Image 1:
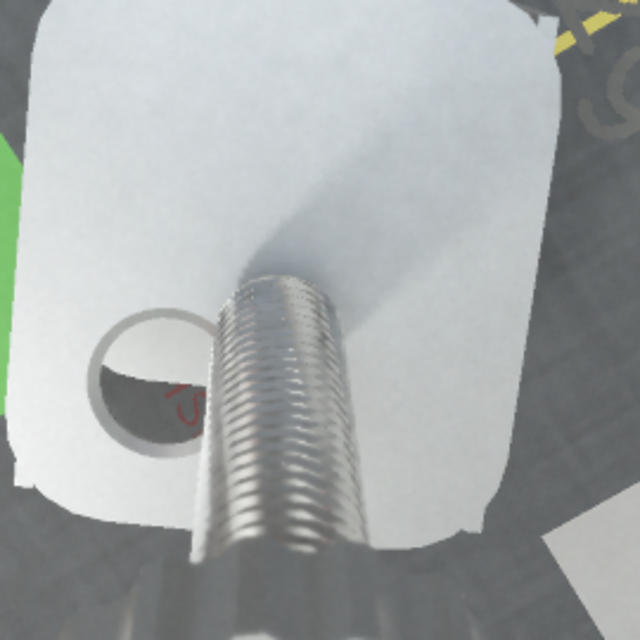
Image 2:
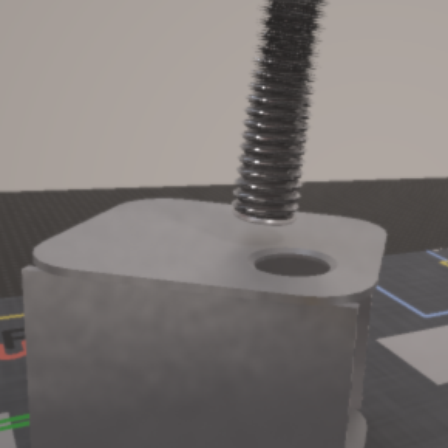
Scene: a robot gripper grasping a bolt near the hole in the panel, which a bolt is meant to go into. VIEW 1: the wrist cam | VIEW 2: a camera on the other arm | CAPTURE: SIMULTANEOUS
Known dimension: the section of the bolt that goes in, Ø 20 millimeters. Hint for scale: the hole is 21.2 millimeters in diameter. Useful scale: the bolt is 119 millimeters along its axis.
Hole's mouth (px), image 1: (165, 384)
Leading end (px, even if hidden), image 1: (278, 332)
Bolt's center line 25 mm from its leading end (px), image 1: (279, 399)
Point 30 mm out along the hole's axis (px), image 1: (151, 452)
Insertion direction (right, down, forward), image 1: [-0.01, -0.21, 0.98]
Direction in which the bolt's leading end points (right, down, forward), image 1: [0.00, -0.30, 0.95]
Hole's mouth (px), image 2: (292, 261)
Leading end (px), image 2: (263, 216)
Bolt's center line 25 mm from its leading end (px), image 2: (275, 134)
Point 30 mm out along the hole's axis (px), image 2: (299, 154)
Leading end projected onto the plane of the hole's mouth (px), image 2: (262, 240)
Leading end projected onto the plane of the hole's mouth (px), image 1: (278, 319)
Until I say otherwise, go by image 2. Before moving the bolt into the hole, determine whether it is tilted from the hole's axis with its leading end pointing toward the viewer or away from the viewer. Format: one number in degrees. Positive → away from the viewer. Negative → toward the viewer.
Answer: 0.7
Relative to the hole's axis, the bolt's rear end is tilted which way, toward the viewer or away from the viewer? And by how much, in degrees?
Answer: 0.7 deg toward
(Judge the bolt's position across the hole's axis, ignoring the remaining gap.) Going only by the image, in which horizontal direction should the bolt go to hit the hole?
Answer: Rightward
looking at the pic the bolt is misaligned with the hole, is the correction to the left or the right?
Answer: to the right
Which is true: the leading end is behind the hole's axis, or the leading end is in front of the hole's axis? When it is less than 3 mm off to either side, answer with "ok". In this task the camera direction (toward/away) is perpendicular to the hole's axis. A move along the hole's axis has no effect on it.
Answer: Behind
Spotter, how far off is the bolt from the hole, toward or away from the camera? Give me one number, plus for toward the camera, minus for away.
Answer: -18.8 mm
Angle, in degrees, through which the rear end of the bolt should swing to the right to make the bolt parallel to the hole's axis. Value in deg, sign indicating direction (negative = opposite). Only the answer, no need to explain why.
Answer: -5.1
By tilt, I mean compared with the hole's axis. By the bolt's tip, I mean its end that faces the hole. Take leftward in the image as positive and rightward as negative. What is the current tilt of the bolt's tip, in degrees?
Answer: 5.1°
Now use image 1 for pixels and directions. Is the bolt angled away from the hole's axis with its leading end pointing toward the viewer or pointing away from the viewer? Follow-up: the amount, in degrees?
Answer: 5.1 deg toward
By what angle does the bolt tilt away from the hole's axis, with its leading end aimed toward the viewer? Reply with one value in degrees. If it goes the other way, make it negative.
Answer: 5.1
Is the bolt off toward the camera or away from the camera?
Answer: toward the camera
